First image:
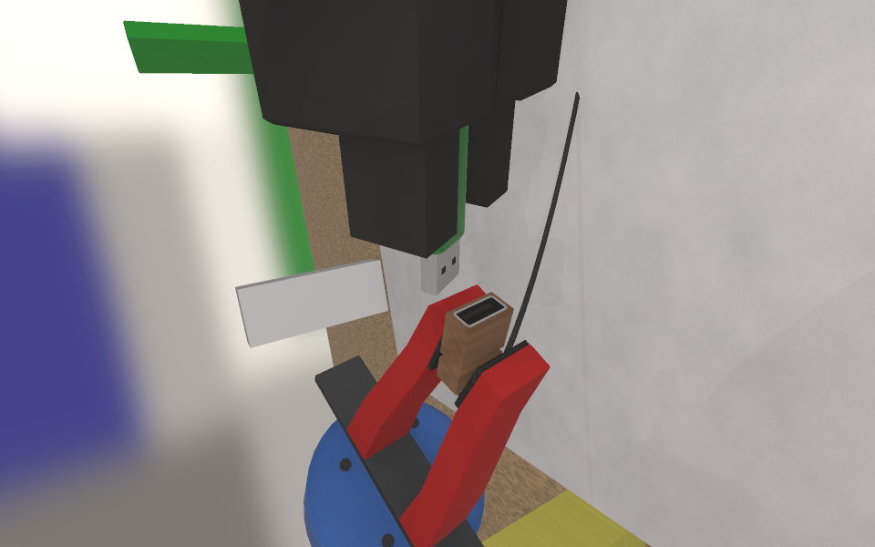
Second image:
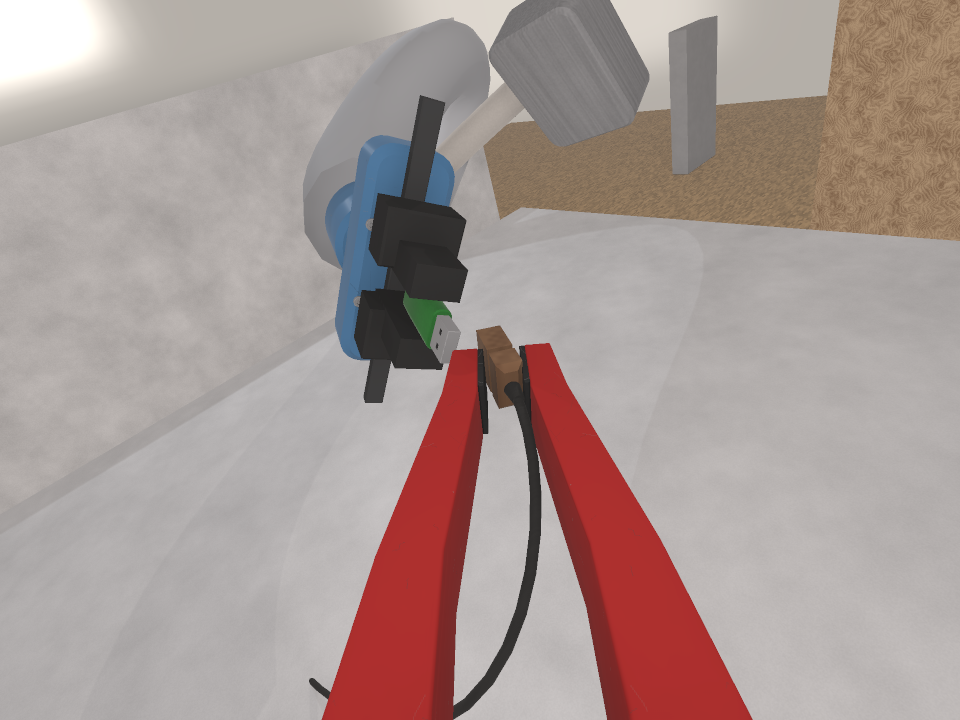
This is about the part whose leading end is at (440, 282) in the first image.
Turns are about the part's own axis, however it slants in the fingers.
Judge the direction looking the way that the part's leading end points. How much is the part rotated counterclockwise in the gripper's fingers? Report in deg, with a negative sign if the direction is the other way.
0.0
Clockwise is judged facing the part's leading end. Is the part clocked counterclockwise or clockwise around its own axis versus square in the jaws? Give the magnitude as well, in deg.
0.0 deg
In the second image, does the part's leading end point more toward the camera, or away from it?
toward
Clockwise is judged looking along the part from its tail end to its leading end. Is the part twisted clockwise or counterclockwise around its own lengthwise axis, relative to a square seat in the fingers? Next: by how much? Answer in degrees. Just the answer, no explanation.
0.0 deg
